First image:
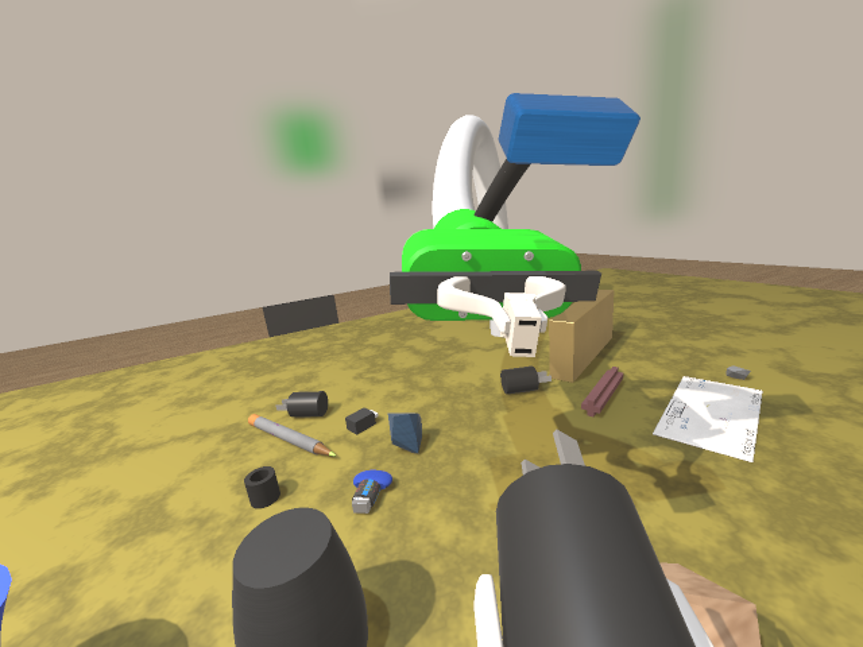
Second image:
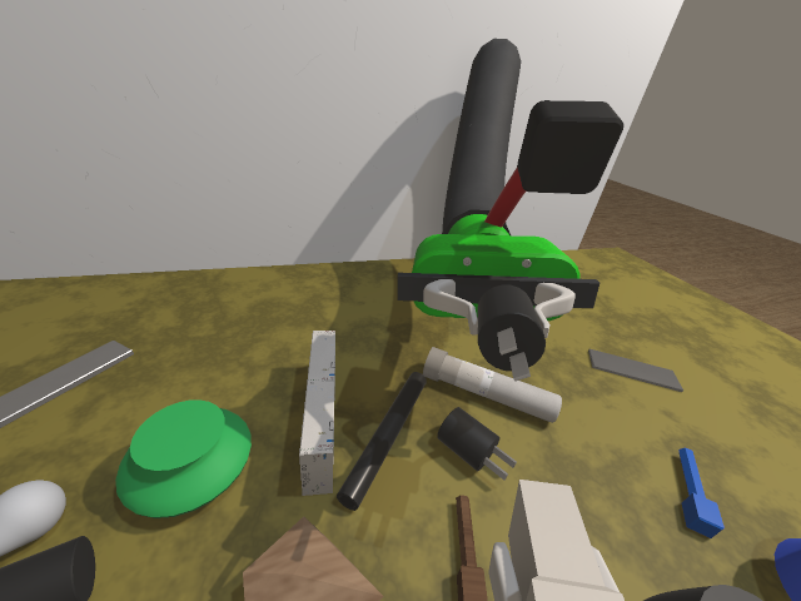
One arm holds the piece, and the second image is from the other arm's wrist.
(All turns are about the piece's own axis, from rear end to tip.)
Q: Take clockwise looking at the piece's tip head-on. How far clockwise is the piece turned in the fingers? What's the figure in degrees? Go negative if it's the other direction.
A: -30
